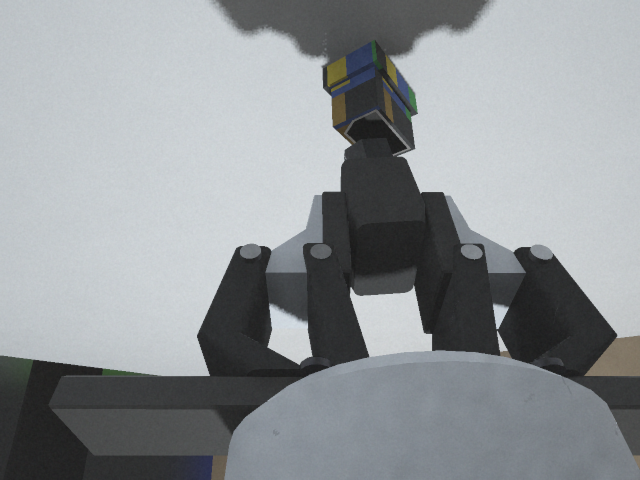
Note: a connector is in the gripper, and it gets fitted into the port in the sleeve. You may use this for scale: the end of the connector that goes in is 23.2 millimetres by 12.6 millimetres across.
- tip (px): (363, 170)
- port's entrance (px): (375, 138)
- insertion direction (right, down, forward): [-0.02, -0.91, 0.42]
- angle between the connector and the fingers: 4°
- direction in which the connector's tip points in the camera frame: [-0.08, -0.68, 0.73]
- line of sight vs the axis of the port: 53°
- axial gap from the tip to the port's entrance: 14.9 mm
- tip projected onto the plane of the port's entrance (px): (360, 133)
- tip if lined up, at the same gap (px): (378, 175)
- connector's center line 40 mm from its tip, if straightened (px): (371, 290)
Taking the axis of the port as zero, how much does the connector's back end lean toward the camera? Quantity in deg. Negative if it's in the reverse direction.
22
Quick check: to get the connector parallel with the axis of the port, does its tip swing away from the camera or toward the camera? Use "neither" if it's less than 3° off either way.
toward
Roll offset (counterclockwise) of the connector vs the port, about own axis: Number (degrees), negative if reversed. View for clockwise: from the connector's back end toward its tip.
-36
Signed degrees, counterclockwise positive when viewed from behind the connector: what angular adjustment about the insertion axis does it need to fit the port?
+36
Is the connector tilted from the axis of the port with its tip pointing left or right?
left
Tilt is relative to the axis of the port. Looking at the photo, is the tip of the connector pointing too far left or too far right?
It's pointing too far left.
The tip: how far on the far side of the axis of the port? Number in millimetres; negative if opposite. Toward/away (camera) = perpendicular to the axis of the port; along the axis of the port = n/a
-3.6
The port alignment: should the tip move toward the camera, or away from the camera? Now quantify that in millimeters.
away, 3.6 mm
